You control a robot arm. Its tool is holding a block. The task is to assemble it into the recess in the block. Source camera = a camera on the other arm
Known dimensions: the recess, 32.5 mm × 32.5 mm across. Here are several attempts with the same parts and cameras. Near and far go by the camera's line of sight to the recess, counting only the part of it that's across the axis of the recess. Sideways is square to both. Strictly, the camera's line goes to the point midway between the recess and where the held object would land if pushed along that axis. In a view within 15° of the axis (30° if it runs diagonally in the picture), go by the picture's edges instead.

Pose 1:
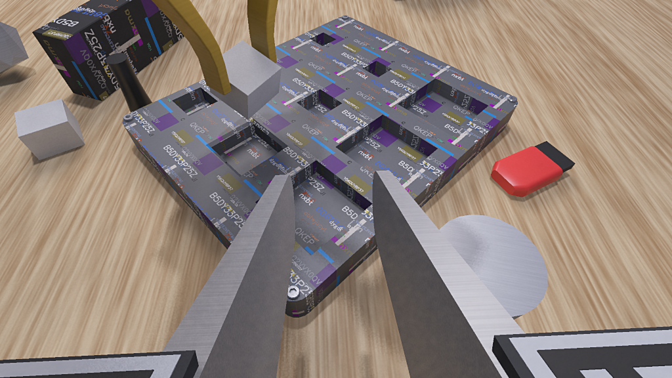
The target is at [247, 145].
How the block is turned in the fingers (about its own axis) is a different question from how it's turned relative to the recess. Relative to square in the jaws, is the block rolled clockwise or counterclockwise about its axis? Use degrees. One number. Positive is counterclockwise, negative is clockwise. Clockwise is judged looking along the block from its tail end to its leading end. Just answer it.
5
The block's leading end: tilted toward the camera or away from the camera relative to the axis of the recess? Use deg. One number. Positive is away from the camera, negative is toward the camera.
15
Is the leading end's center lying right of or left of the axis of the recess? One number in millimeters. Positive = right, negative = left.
6.3
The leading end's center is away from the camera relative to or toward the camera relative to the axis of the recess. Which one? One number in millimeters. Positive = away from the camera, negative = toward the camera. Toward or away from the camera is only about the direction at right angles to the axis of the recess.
18.8
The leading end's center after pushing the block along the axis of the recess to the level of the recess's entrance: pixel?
[252, 124]

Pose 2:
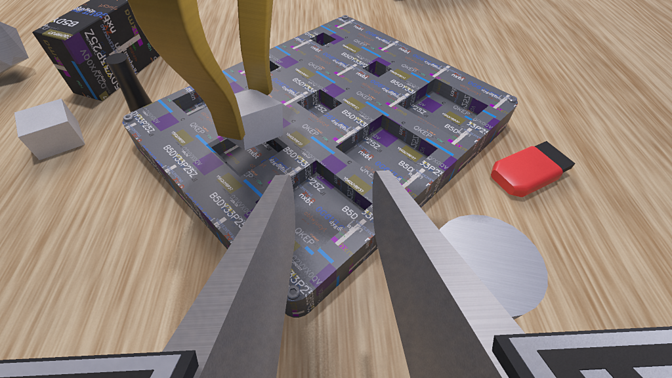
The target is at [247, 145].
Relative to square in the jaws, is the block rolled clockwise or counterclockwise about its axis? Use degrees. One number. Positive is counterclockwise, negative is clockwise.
-29
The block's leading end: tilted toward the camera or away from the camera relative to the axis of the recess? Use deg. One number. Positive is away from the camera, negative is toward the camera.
-13
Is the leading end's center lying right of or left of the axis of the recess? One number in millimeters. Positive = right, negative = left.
3.8
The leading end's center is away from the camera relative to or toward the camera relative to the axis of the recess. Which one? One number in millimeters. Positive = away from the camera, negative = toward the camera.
4.1
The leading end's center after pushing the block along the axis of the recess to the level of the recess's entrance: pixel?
[252, 140]

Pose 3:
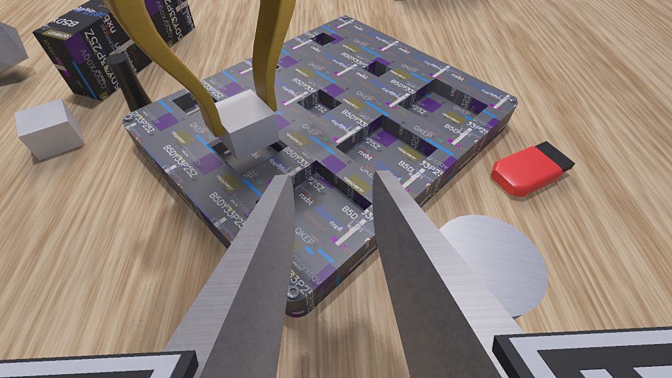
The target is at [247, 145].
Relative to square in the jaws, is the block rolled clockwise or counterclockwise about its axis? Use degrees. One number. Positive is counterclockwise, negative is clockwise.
0
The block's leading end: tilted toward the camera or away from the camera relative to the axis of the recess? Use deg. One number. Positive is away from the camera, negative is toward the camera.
0
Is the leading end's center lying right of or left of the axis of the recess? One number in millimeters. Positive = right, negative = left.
1.4
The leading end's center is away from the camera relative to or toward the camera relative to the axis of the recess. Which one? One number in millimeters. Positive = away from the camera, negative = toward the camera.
2.3
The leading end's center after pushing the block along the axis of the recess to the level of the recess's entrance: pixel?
[248, 142]

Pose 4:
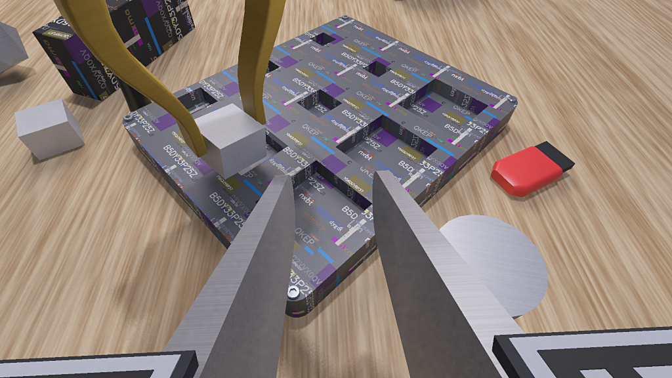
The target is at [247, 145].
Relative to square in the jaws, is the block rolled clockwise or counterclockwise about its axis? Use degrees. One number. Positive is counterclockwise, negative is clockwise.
6
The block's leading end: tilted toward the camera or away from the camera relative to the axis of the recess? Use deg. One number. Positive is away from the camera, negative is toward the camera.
-2
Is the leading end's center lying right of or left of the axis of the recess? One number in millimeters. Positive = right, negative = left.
-10.5
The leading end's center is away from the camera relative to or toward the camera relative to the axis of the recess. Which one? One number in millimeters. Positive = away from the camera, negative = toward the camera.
-13.9
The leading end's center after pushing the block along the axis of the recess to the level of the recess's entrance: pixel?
[234, 165]

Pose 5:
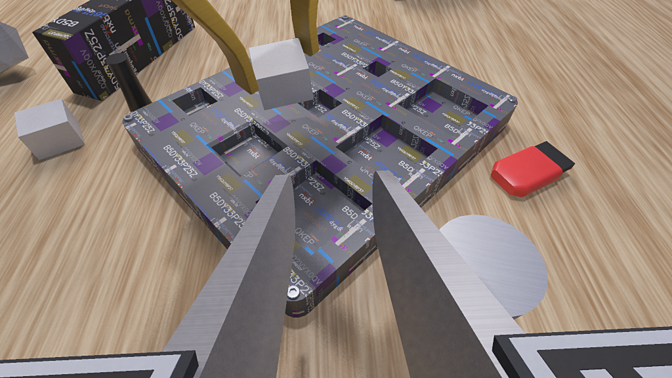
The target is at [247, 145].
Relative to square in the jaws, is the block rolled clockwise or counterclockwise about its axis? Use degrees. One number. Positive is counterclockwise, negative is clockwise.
-30
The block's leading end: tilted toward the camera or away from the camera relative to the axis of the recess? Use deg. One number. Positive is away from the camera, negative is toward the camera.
4
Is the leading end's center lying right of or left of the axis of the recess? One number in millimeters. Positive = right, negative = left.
28.2
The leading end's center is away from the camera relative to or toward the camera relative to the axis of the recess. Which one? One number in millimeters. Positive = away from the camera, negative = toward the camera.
10.9
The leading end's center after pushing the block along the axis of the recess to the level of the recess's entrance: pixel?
[289, 127]

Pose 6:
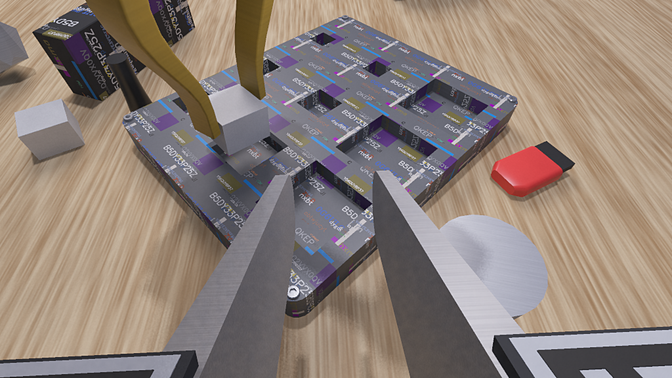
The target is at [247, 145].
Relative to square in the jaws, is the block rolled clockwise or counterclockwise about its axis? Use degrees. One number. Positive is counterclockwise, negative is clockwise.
-16
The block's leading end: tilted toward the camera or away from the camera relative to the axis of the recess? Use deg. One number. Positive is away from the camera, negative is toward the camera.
-2
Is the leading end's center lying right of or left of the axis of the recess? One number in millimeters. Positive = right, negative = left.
-4.1
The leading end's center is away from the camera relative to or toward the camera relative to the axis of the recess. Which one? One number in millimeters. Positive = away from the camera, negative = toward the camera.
1.7
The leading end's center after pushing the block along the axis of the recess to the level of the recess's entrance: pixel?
[240, 145]
